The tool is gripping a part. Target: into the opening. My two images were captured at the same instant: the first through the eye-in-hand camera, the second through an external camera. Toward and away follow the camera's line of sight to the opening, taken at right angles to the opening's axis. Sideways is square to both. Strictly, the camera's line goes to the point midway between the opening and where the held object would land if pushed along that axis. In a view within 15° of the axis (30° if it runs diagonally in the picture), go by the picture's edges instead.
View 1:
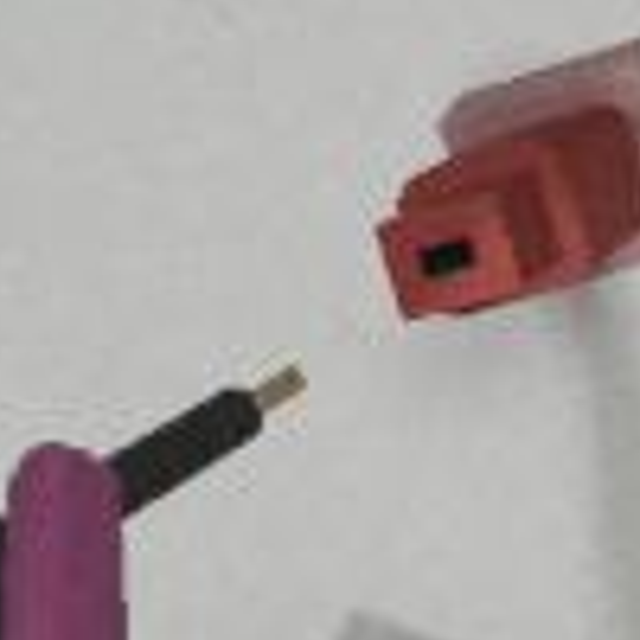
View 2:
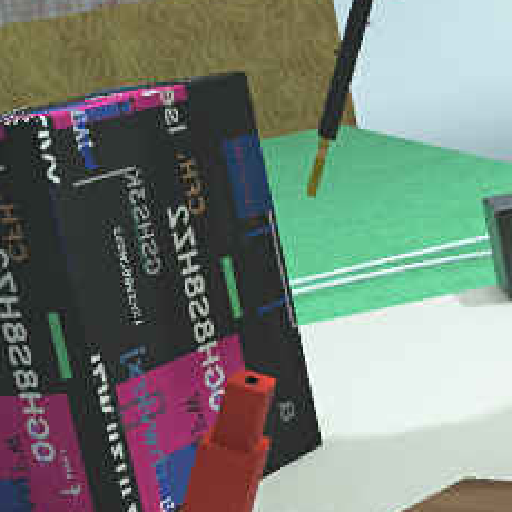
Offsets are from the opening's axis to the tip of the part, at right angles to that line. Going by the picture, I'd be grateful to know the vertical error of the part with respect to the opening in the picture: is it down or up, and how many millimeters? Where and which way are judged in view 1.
Down, 2 mm
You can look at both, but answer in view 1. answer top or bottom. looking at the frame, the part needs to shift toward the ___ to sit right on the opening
top
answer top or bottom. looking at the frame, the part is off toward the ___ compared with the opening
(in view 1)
bottom
